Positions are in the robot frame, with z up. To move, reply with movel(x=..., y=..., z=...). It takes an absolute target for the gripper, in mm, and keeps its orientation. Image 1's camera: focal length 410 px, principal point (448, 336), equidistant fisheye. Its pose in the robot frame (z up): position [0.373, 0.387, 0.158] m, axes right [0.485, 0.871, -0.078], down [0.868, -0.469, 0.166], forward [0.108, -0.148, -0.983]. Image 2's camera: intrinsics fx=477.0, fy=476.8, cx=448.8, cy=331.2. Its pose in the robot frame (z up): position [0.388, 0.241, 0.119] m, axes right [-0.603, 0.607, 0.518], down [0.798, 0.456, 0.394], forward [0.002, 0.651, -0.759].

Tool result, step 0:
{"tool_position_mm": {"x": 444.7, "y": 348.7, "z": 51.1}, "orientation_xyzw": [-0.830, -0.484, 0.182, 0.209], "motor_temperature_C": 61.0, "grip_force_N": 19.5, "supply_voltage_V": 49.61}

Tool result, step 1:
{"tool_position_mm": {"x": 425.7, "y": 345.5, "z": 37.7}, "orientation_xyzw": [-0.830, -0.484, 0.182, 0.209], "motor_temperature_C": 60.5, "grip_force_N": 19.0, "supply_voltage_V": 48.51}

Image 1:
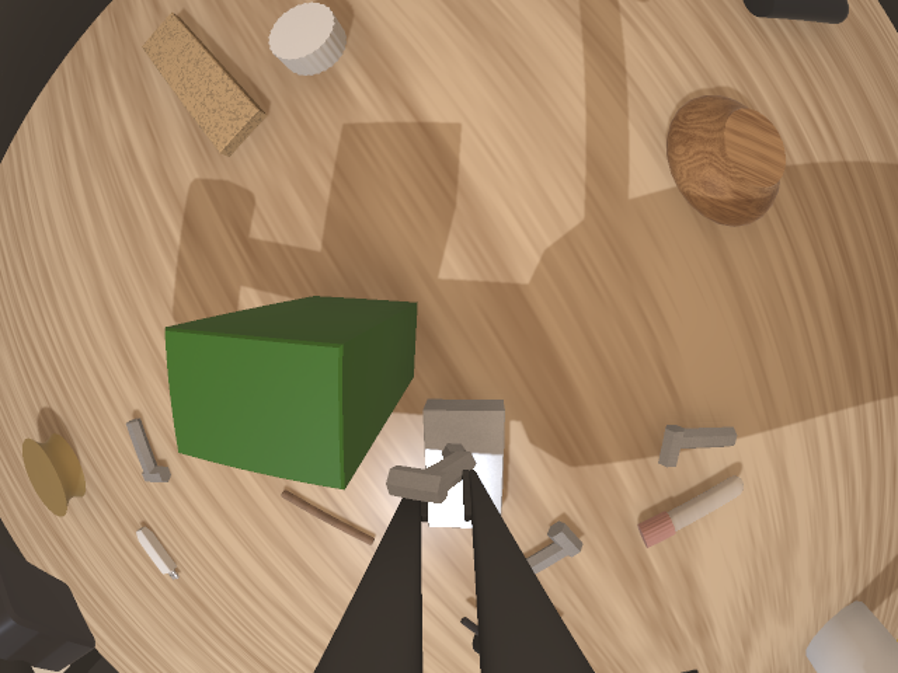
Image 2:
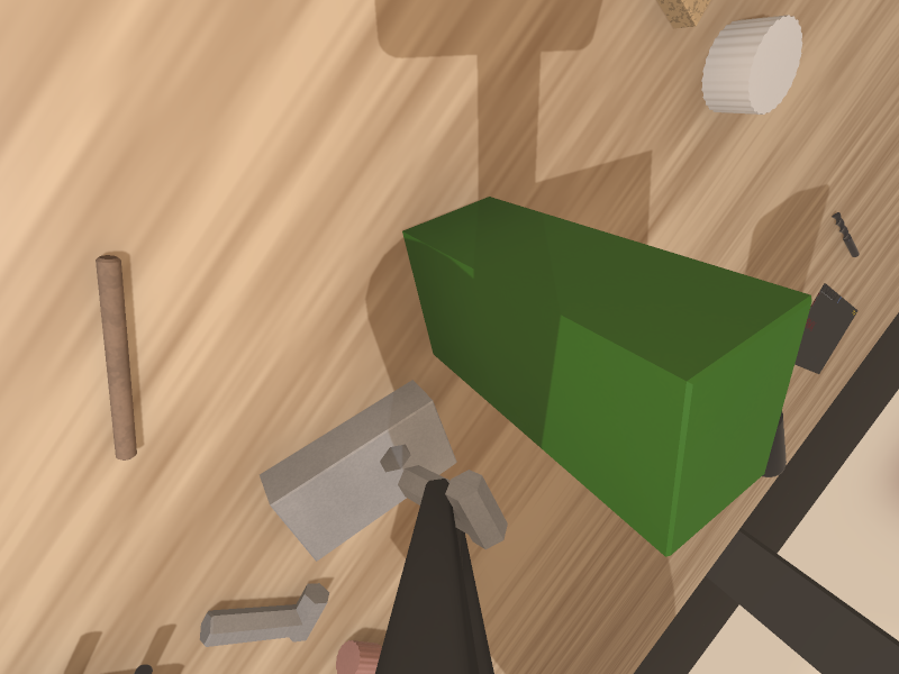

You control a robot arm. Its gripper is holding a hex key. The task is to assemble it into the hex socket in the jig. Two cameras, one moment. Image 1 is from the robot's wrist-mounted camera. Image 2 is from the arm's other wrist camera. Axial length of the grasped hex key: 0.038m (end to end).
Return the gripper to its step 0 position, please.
movel(x=444.7, y=348.7, z=51.1)
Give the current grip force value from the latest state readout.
19.0 N
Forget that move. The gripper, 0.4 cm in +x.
movel(x=429.7, y=345.5, z=37.7)
